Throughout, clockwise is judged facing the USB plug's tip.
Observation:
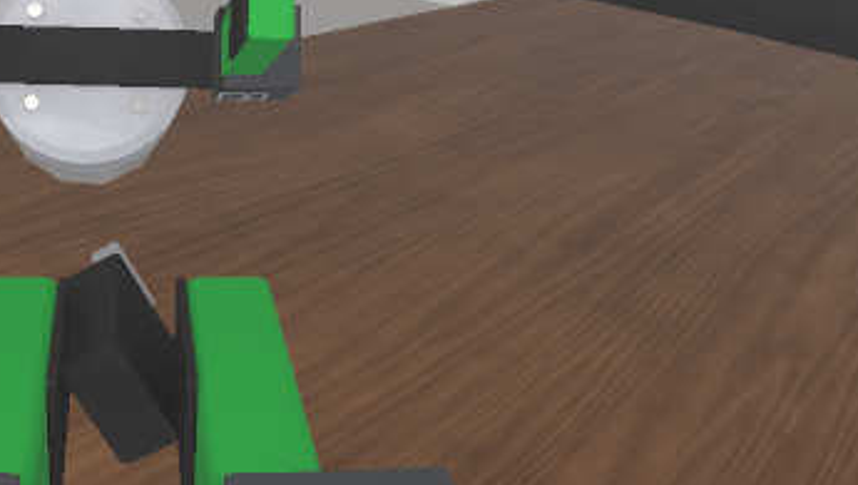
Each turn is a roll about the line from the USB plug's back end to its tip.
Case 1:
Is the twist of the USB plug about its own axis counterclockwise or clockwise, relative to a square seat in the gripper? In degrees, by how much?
30 degrees clockwise
